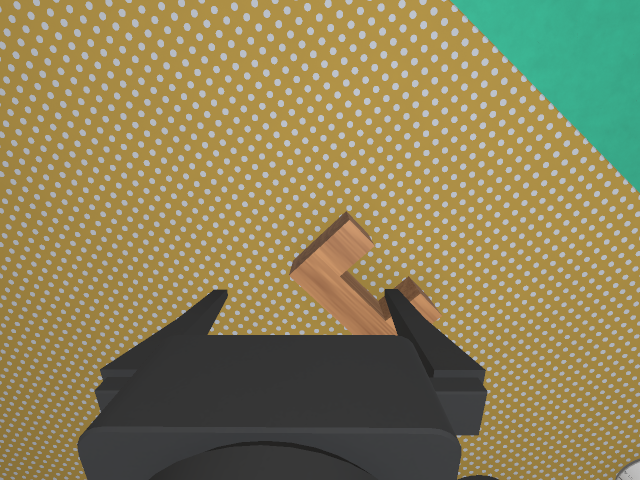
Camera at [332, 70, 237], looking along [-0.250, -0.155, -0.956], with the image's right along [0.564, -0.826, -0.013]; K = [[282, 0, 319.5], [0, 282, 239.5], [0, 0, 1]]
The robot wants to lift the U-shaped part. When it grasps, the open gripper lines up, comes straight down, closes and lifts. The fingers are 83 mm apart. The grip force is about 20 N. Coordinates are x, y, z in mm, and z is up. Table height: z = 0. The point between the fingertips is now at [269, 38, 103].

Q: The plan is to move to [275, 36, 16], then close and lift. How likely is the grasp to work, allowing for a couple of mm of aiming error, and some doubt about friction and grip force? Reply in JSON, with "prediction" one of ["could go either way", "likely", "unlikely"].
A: {"prediction": "could go either way"}

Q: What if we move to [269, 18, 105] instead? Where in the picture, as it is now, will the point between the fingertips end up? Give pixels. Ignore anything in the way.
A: [336, 313]

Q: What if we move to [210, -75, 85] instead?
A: [395, 424]

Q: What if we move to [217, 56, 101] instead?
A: [229, 343]

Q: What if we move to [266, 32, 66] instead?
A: [314, 274]

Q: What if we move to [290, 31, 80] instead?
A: [337, 254]

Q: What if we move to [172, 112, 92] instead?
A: [118, 339]

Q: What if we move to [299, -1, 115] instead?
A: [406, 300]

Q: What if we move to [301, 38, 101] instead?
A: [340, 244]
